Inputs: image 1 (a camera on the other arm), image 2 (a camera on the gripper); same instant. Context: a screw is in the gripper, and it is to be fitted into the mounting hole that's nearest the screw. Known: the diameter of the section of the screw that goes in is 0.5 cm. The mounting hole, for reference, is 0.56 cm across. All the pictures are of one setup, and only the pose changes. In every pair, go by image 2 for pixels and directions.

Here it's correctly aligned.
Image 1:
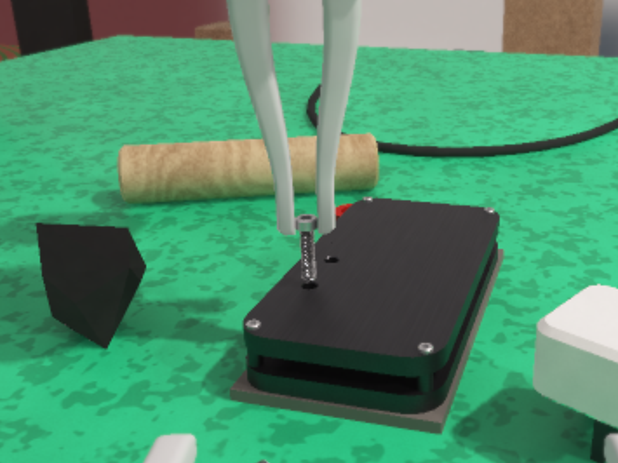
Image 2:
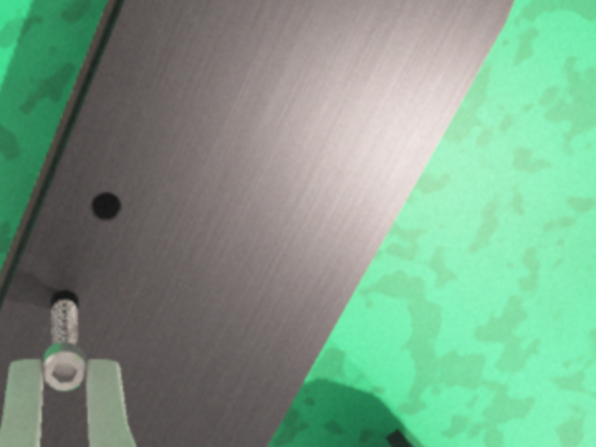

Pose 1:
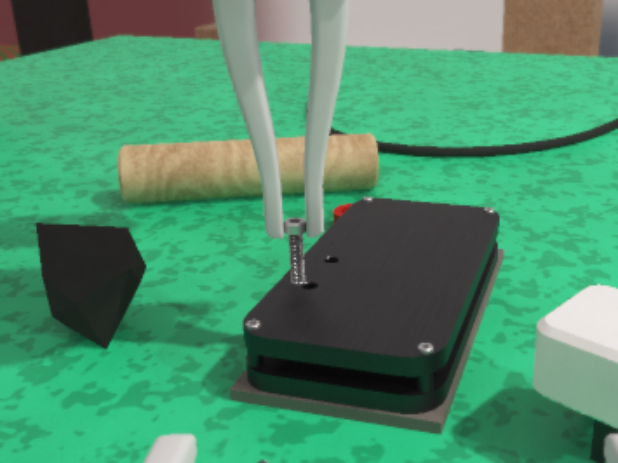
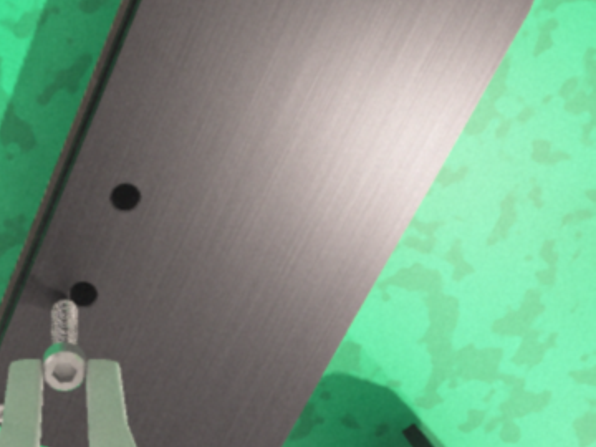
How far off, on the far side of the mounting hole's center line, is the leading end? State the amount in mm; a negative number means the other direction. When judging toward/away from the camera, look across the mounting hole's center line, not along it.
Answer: 1.9

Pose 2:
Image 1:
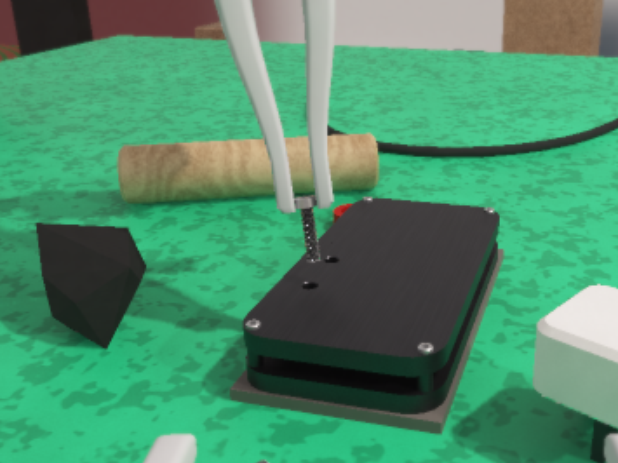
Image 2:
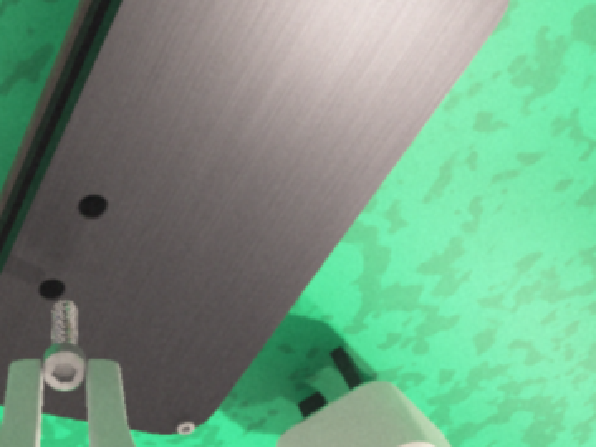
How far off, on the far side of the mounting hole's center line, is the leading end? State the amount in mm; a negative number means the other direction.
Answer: -1.8

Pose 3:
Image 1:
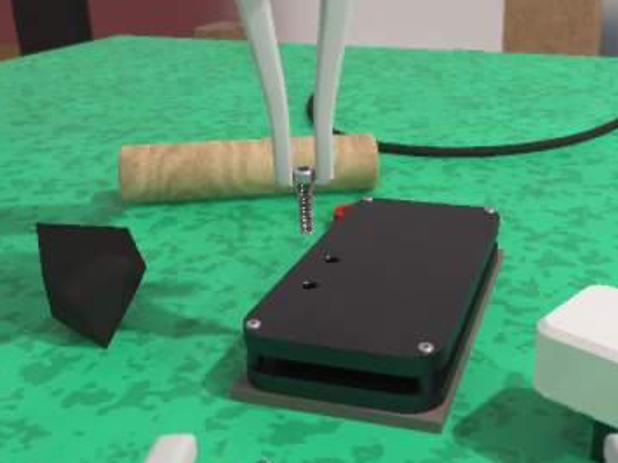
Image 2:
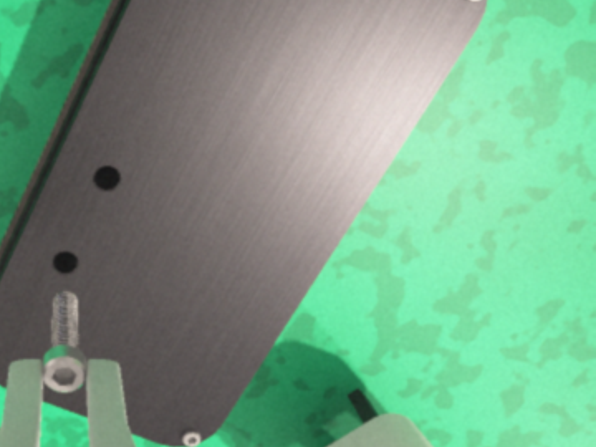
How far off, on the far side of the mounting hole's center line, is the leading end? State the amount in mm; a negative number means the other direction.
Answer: -2.0
